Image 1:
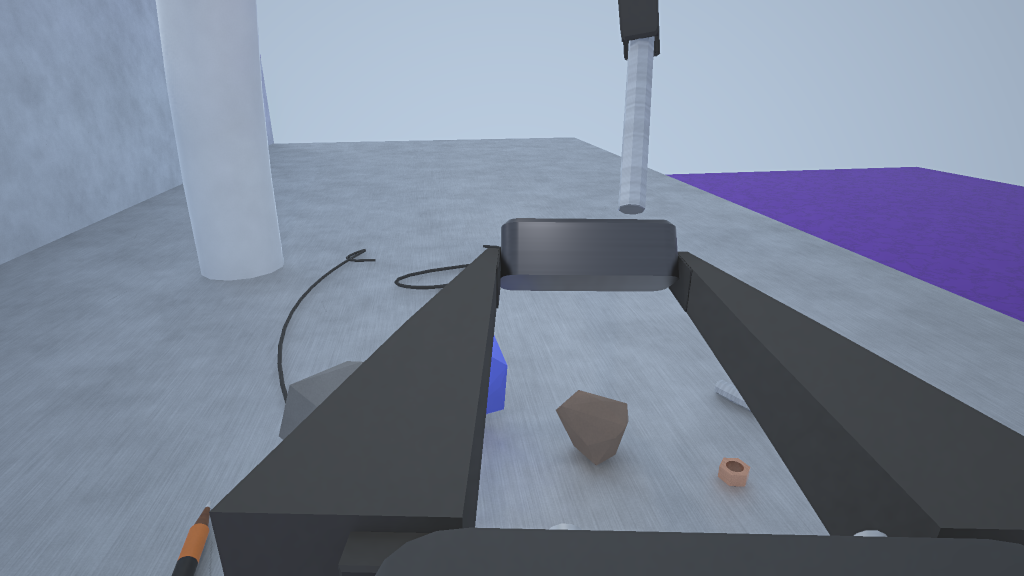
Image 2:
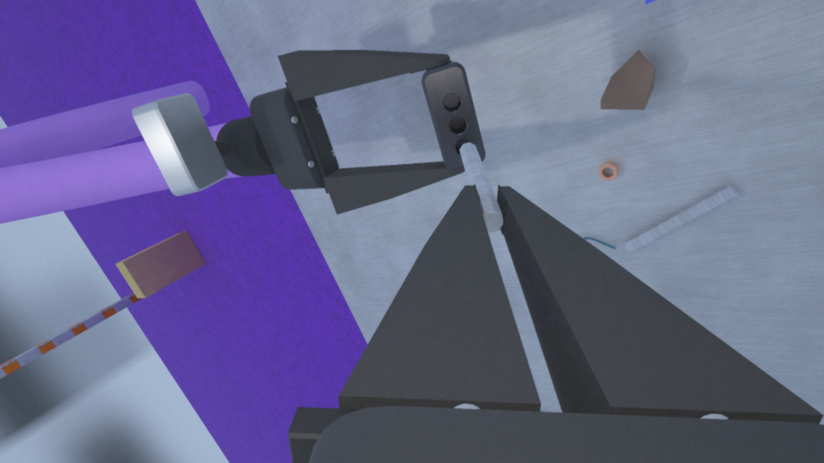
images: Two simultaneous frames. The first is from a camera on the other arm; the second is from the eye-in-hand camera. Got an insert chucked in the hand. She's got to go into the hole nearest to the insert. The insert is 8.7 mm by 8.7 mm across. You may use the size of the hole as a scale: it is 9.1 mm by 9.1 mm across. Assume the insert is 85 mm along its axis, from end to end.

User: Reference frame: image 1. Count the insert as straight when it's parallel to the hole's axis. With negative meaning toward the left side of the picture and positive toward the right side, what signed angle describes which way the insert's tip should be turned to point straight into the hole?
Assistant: +5°
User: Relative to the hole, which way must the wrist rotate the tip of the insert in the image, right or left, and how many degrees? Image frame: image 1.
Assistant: Right, 5 degrees
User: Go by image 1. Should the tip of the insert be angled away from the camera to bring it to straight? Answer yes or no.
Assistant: yes
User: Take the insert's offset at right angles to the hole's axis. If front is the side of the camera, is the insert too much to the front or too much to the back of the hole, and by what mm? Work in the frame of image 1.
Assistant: Too much to the back, 1.8 mm.
